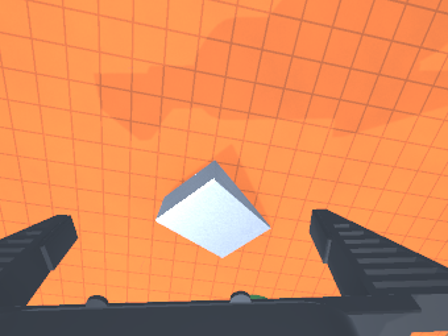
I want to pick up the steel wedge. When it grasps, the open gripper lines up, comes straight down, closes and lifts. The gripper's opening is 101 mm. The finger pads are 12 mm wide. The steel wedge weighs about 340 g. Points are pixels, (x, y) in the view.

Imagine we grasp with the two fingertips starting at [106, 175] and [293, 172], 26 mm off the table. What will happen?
It slips out as the fingers close.
